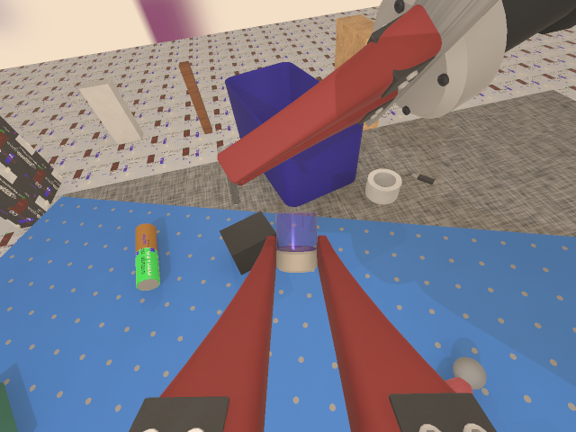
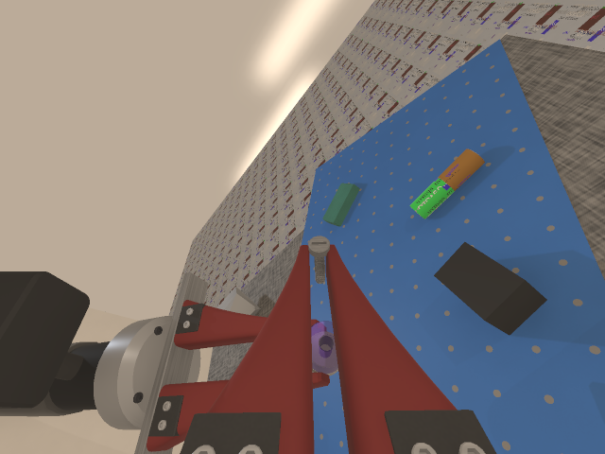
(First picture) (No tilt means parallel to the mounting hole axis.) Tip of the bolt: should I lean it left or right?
Left.
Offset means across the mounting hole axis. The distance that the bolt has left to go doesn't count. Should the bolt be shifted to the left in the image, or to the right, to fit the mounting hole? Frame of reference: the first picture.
It should be shifted to the right.
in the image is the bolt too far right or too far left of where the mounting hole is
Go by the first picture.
too far left
